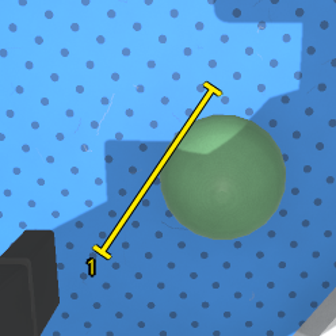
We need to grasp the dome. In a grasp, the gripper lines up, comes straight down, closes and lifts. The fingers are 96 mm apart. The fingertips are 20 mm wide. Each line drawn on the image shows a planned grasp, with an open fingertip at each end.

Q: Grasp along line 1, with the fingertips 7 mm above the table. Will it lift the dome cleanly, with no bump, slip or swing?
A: No
